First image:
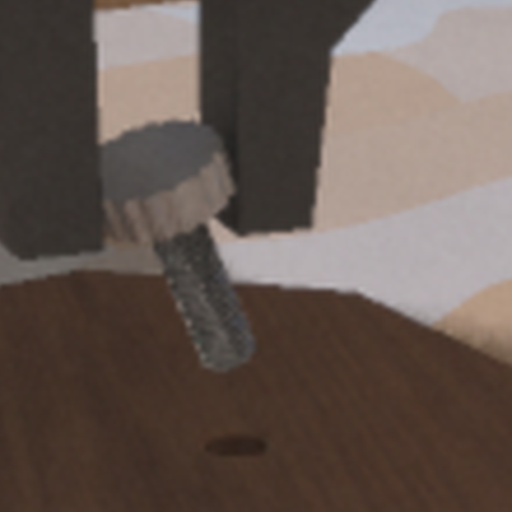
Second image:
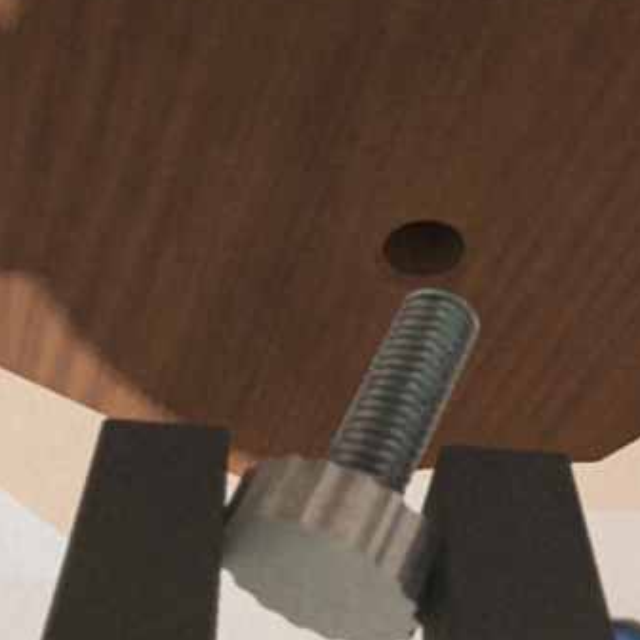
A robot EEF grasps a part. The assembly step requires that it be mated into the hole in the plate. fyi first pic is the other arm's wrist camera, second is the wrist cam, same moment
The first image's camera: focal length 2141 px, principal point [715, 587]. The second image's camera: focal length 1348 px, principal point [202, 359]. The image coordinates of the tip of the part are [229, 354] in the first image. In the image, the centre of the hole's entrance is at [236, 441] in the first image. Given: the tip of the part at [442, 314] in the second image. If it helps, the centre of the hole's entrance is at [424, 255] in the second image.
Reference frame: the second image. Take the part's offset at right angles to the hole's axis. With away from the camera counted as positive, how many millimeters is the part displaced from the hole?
-2.7 mm
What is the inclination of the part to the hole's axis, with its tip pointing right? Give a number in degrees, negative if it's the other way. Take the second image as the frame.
22
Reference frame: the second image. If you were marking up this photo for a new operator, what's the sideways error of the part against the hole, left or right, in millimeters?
Right, 1.1 mm
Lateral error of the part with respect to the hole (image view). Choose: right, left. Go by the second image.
Right
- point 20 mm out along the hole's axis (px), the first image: [235, 260]
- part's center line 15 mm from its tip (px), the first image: [180, 236]
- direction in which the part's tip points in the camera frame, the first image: [0.17, 0.71, 0.68]
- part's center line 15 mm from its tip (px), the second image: [365, 473]
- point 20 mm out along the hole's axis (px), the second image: [435, 464]
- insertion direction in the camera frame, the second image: [0.07, -0.77, 0.63]
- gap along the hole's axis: 8.6 mm
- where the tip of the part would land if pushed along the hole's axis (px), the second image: [437, 230]
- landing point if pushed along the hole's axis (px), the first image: [230, 430]
